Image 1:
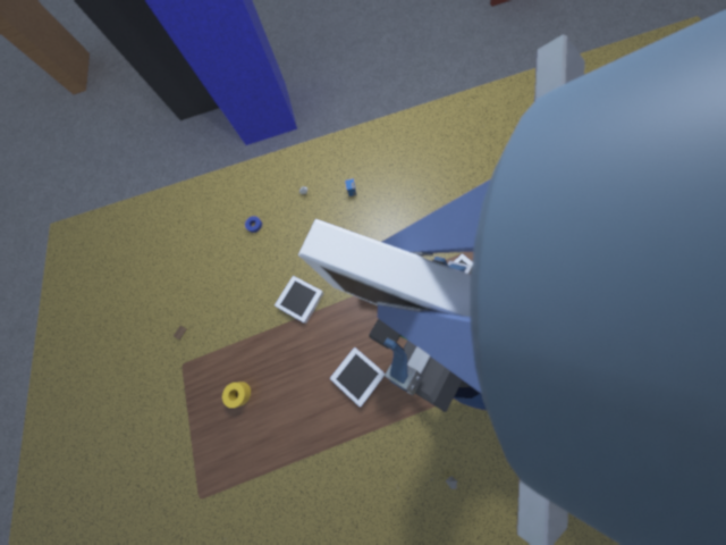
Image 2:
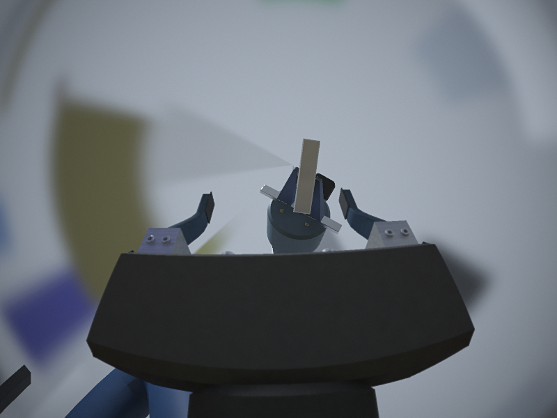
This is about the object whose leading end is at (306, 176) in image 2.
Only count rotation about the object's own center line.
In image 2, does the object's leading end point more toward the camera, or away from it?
toward
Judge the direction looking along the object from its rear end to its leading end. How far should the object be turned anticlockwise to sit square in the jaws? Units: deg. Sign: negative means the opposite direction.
18
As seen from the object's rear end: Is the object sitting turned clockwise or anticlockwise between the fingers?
clockwise
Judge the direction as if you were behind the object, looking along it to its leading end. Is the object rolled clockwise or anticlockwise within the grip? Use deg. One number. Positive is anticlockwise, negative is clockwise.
-18
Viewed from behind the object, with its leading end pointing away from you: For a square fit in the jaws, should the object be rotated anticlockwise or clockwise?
anticlockwise
